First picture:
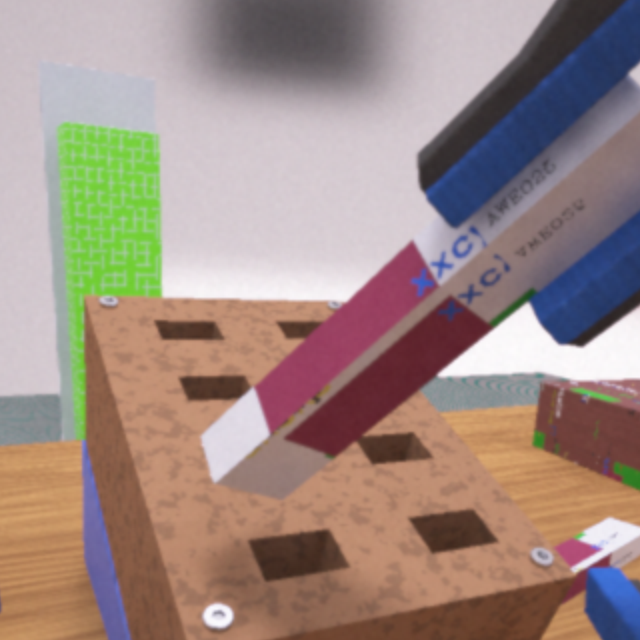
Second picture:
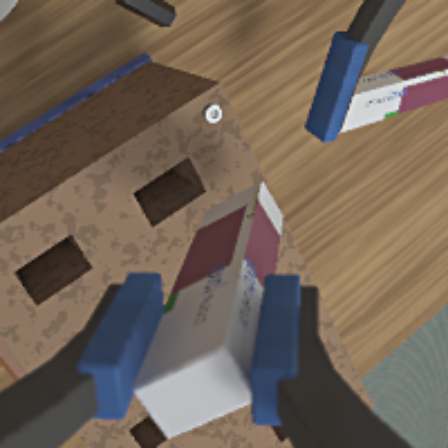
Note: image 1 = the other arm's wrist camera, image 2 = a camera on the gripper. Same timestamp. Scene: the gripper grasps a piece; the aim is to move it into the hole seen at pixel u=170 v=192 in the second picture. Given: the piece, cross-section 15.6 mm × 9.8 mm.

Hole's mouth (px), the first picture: (299, 553)
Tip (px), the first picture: (240, 470)
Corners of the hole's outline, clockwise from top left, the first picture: (247, 539), (329, 528), (350, 567), (265, 582)
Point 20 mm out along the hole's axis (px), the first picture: (319, 468)
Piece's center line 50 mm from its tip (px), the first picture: (464, 277)
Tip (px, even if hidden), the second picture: (244, 212)
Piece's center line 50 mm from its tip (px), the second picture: (219, 304)
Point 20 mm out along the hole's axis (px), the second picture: (205, 215)
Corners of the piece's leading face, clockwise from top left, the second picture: (208, 211), (261, 182), (280, 214), (227, 241)
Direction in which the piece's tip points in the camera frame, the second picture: [0.03, -0.25, 0.97]
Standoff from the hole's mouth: 13.9 mm
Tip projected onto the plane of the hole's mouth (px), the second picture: (218, 197)
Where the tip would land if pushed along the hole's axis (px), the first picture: (231, 529)

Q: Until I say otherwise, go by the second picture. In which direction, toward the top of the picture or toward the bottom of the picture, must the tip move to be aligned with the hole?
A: Up

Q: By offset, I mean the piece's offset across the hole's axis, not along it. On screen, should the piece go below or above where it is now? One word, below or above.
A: above

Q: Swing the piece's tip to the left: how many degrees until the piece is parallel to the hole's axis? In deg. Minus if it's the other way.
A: +33

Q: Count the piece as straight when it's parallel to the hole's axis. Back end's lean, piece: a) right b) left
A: b

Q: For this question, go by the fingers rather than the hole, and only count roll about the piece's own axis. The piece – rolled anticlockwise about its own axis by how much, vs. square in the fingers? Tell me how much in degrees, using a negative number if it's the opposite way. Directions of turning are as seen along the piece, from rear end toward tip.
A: +29

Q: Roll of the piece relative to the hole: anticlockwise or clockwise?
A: Anticlockwise

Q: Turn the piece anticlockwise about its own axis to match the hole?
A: No

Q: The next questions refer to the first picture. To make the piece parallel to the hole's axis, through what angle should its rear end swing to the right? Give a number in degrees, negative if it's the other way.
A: -33

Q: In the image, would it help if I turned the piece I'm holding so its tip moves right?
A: Yes
